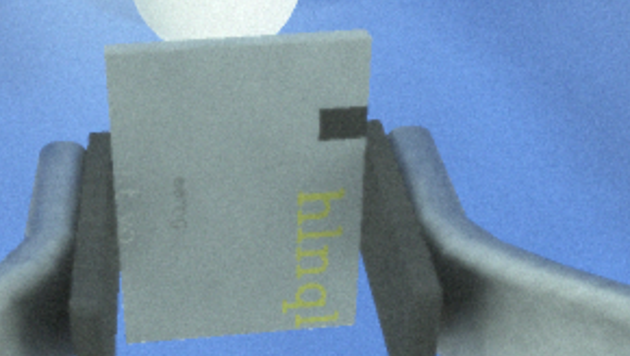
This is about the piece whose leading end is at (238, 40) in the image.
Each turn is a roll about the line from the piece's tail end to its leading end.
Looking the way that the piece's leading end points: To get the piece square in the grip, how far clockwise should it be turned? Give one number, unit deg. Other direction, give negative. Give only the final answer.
-4
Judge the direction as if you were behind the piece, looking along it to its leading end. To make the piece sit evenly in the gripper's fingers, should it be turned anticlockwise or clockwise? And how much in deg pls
4° anticlockwise
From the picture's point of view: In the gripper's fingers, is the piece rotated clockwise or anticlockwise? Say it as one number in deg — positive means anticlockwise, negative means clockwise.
+4
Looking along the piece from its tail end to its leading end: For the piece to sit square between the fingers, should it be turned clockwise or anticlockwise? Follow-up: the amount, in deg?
4° anticlockwise
